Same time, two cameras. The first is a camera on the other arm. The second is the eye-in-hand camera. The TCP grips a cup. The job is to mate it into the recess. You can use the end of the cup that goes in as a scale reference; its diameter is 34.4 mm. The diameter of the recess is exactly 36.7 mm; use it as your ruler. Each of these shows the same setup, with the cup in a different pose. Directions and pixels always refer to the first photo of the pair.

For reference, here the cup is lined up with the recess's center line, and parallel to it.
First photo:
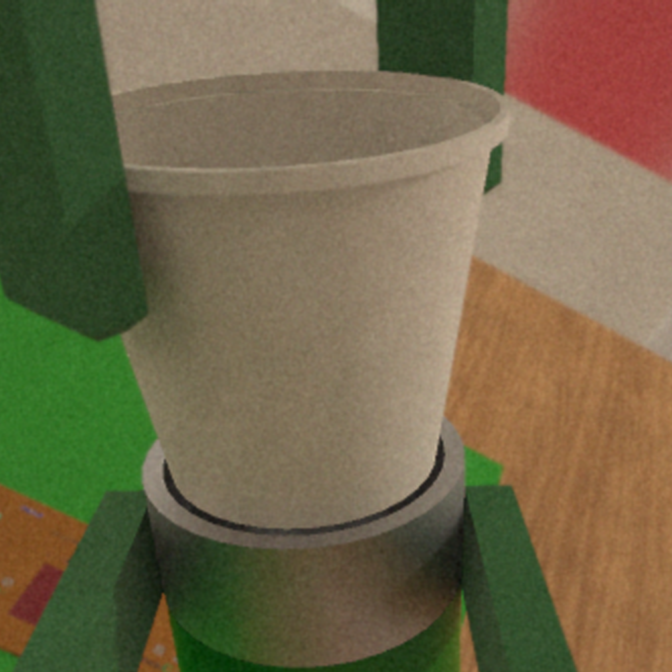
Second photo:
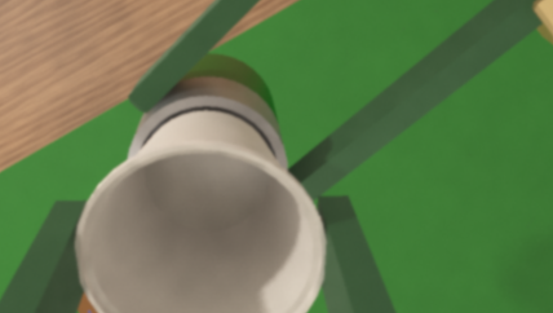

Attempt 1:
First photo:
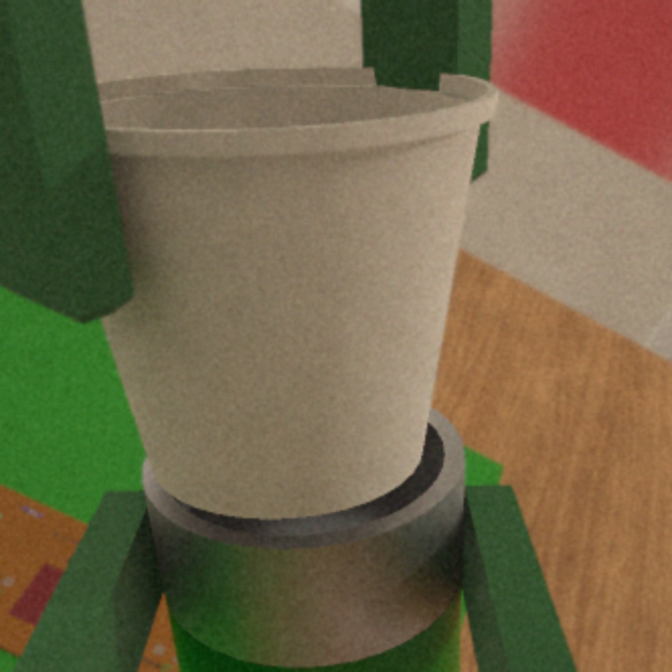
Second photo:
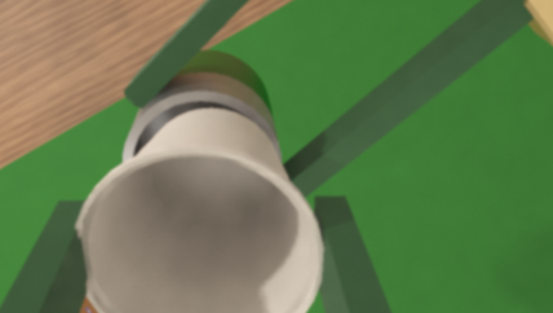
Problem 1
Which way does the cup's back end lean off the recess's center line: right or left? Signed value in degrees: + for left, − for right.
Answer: -1
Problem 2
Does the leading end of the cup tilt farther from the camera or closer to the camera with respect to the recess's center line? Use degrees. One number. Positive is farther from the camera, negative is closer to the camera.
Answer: -3
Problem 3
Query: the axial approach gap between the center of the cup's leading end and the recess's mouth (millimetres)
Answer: 2.0 mm

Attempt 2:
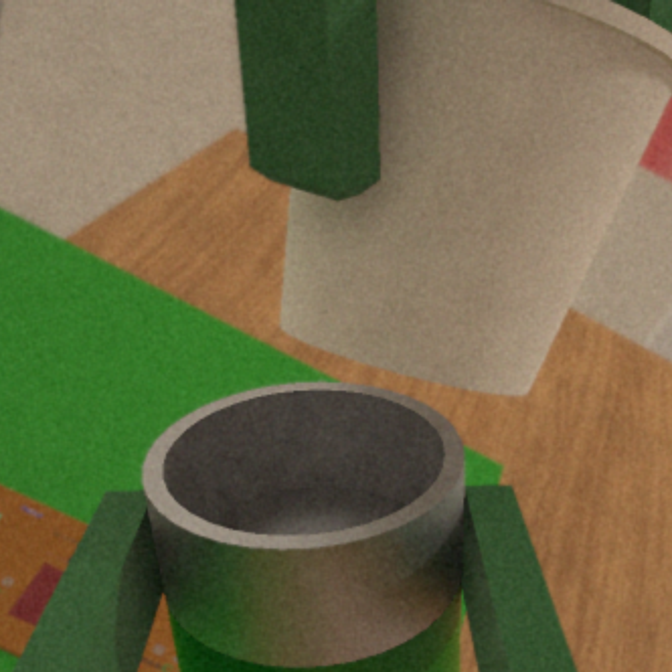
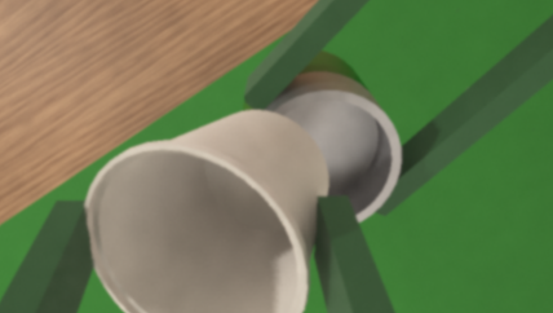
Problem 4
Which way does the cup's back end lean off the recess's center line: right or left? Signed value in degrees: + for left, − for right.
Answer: -17
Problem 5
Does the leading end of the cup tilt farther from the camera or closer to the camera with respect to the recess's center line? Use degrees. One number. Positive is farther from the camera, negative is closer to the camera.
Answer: -17
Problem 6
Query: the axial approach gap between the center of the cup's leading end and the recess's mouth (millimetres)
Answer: 8.6 mm

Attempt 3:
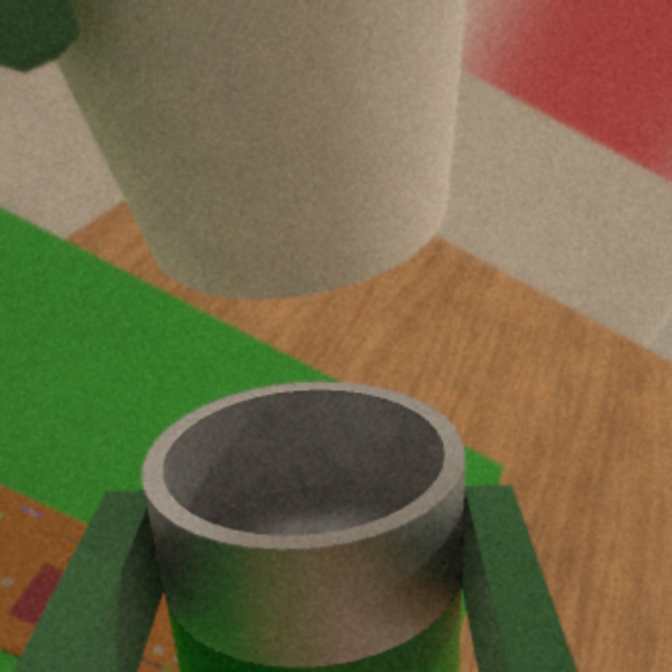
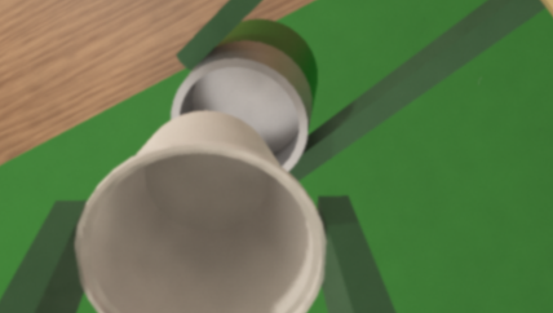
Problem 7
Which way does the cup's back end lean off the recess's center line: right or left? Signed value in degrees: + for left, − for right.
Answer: 6
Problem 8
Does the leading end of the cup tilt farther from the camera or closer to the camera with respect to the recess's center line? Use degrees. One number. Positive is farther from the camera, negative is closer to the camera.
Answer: 10
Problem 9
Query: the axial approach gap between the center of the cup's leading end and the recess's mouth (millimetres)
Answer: 30.4 mm

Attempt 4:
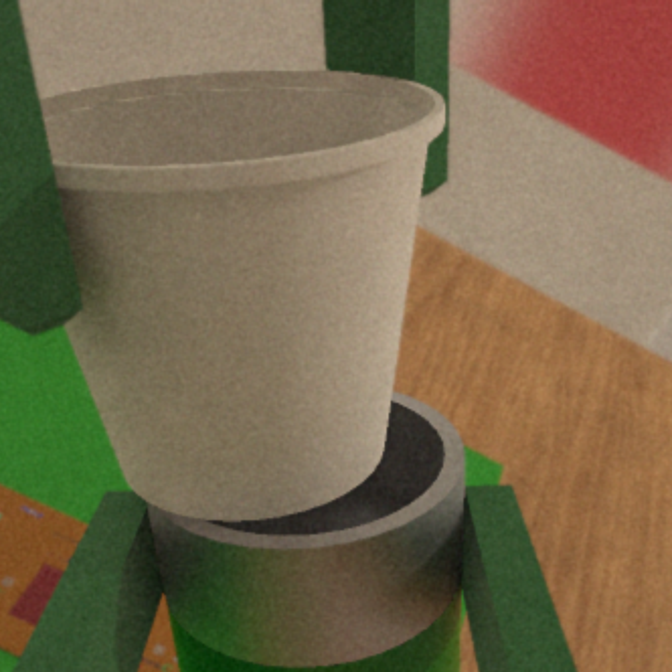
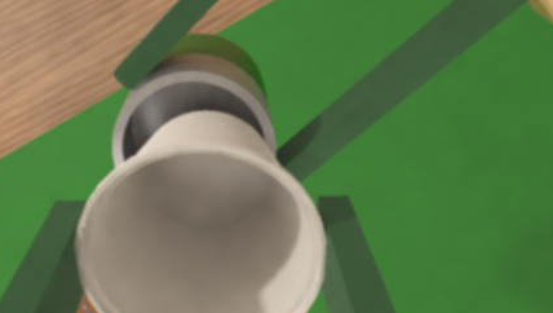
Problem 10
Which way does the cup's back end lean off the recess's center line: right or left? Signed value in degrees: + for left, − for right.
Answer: 0
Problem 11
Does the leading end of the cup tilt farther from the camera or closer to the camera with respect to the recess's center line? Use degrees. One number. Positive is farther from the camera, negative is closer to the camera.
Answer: 0
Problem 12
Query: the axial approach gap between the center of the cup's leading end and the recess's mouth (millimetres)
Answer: 0.2 mm

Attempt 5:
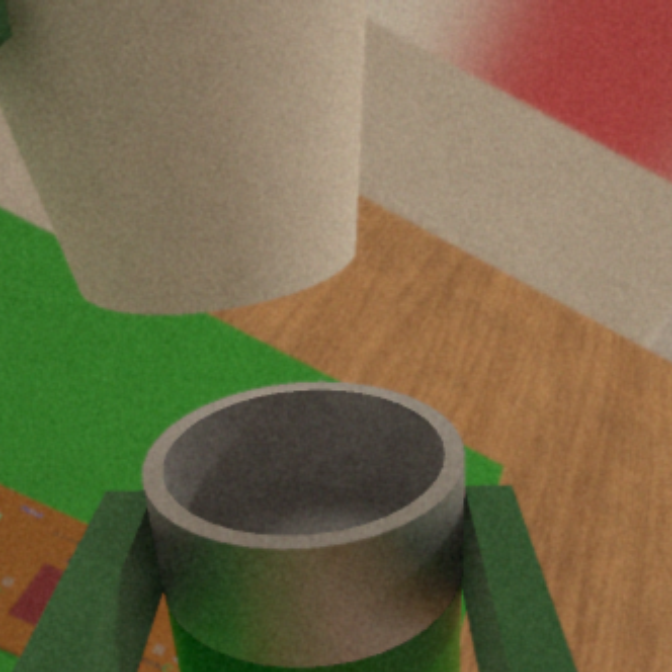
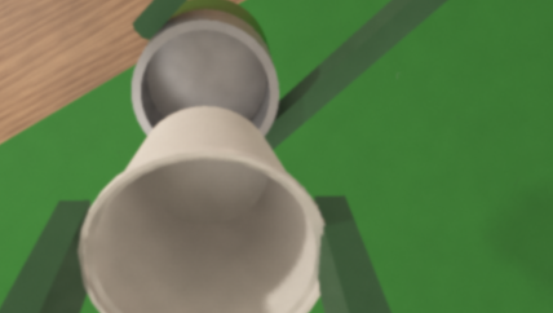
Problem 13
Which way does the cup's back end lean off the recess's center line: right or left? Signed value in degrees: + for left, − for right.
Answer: 3
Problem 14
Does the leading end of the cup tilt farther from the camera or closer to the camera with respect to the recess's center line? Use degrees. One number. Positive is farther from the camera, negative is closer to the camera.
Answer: -2
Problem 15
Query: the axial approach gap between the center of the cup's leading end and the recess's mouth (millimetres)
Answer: 23.1 mm
